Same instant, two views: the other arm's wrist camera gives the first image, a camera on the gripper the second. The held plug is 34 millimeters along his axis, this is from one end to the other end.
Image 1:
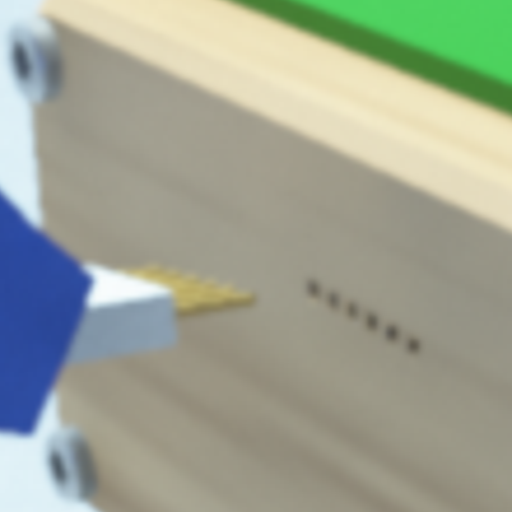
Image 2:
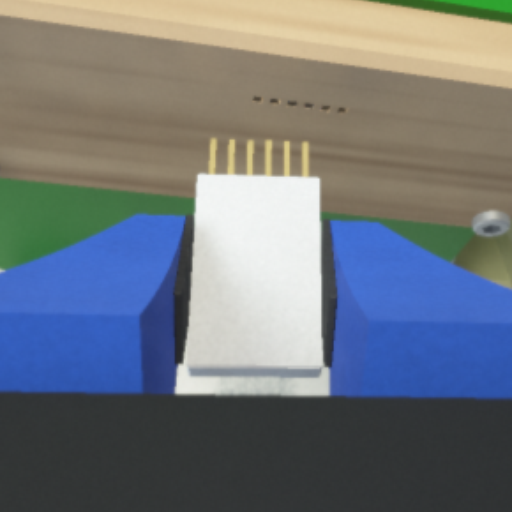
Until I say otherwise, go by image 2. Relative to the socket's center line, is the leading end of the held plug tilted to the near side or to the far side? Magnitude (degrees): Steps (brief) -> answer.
If it were straight, the held plug would be seen about 59° from end-on
It's seen about 55° from end-on
Its tail end leans 59 - 55 = 4° to the near side, so its leading end points to the far side
So: 4° to the far side

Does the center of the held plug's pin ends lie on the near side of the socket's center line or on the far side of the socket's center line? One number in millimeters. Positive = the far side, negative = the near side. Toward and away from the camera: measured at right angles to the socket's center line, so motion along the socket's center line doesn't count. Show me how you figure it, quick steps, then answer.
Image 2: leading end at (259, 141), socket at (300, 105)
Image 1: leading end at (205, 285), socket at (361, 317)
Let g be the gap along the axis, d the offset away from image 2's camera, and s the offset to the right in image 2
s ≈ -5.7 mm
In image 2 it looks 5.2 mm out along the axis: 0.83 g + 0.55 d + 0.01 s = 5.2
In image 1 it looks -4.7 mm across the axis (down is positive): 0.97 d + 0.25 s = -4.7
Solving: g = 8.6 mm, d = -3.4 mm
So: -3.4

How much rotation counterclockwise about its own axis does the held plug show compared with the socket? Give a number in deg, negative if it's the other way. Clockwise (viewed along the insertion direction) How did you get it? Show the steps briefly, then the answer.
Across its leading end, its midline runs from (210, 140) to (307, 143)
Matched to the socket, that would run from (211, 136) to (306, 147)
So it's rolled about 9° counterclockwise
So: 9

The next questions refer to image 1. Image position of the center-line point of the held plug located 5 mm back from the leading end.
(140, 296)

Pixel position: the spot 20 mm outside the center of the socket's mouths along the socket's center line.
(100, 384)

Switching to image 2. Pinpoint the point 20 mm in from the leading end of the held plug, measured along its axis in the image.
(256, 269)

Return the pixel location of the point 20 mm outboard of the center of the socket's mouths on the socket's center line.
(299, 227)

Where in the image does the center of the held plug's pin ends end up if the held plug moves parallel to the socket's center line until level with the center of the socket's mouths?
(261, 90)

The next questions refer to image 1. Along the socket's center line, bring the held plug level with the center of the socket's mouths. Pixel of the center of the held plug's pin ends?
(312, 259)
